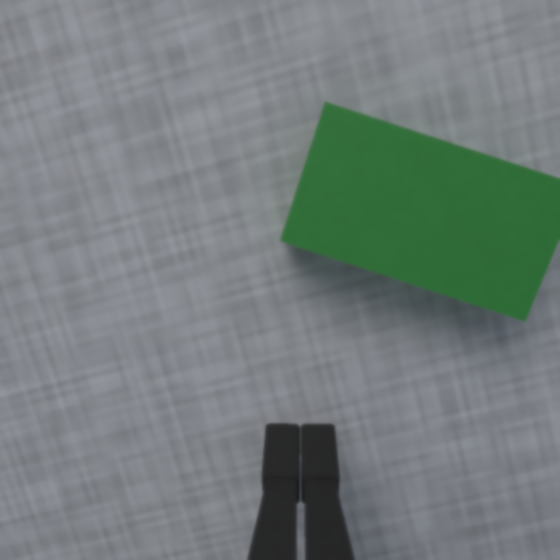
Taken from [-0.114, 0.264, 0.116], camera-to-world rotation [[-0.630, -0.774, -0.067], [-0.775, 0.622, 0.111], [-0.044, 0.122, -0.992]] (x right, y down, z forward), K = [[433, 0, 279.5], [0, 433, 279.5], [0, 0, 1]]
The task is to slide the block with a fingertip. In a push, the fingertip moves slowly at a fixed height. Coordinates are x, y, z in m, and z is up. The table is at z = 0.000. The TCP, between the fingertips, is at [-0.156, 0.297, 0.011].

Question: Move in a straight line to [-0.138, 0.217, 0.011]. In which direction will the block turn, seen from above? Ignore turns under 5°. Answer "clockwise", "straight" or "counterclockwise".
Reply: counterclockwise

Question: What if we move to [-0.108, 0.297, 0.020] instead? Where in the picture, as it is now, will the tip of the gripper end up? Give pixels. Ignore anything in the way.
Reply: [167, 297]

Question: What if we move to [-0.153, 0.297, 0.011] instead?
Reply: [292, 428]

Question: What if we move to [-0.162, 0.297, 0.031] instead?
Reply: [319, 506]

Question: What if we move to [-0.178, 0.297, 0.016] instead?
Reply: [356, 513]

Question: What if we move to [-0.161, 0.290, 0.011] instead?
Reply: [334, 437]
